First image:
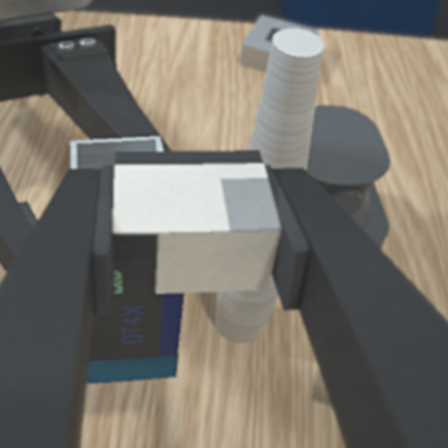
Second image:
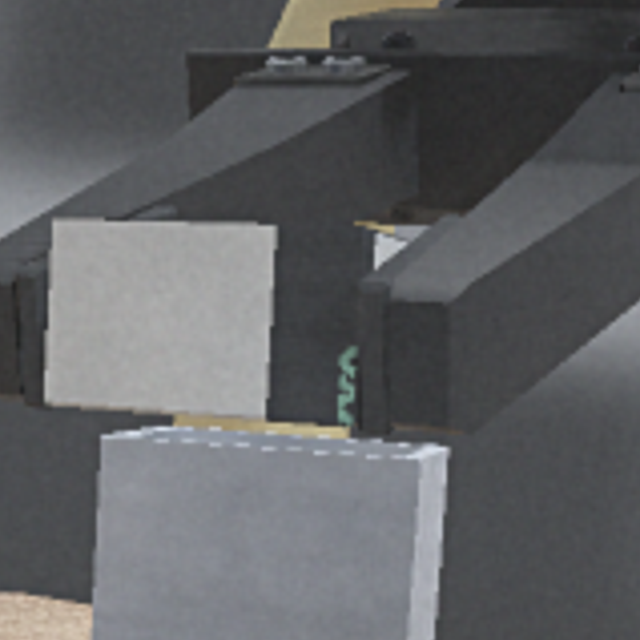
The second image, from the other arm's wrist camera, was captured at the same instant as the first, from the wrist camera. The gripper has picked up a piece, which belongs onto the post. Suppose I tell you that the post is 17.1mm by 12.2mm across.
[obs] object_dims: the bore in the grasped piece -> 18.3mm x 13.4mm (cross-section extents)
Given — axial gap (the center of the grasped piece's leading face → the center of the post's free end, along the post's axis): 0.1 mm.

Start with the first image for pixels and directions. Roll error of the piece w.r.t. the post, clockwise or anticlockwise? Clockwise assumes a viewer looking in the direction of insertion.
Clockwise
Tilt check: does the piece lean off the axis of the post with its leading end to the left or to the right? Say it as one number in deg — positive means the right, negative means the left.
0
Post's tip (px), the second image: (282, 441)
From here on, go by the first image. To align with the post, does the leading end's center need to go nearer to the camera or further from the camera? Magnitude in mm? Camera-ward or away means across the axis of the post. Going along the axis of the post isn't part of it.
22.6 mm further
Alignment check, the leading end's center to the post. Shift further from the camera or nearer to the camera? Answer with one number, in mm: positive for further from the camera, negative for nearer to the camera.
22.6
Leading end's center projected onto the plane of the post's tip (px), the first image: (187, 251)
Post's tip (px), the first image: (117, 158)
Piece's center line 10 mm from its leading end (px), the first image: (191, 204)
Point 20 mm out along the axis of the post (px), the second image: (301, 83)
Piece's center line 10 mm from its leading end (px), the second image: (242, 272)
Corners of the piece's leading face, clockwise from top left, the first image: (116, 213), (249, 211), (266, 290), (114, 294)
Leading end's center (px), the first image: (187, 250)
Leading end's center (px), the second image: (234, 412)
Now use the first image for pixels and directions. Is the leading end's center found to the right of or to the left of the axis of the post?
Right
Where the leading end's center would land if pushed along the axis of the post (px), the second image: (234, 414)
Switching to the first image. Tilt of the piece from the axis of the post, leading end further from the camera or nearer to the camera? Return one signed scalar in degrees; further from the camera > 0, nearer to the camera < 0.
0
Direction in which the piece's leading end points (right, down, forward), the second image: [-0.05, 0.99, 0.09]
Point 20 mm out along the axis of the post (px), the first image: (116, 64)
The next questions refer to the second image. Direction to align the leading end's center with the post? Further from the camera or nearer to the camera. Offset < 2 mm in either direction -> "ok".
Nearer
